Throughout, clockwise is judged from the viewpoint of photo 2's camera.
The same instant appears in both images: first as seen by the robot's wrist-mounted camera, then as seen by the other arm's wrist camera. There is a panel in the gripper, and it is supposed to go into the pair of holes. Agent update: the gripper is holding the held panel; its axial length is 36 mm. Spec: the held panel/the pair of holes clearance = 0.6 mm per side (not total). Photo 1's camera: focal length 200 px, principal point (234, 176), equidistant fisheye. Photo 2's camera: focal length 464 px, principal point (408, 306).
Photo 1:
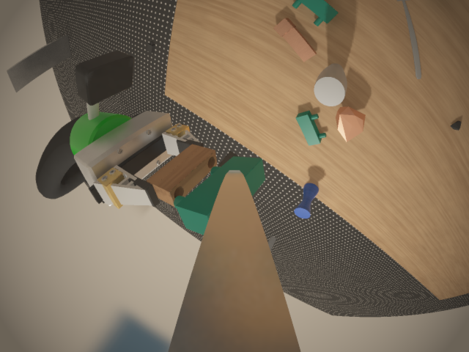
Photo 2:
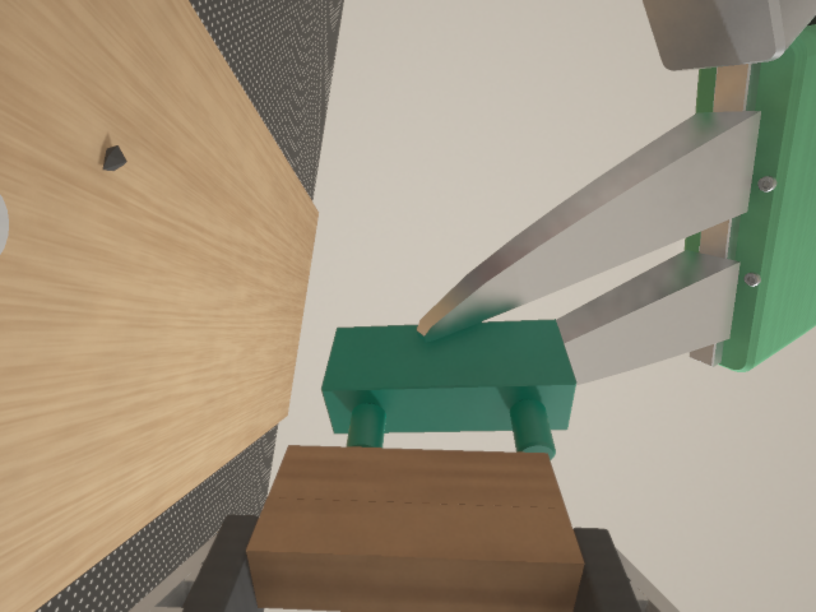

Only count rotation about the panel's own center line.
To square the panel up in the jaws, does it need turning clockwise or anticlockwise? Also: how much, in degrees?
anticlockwise, 6°
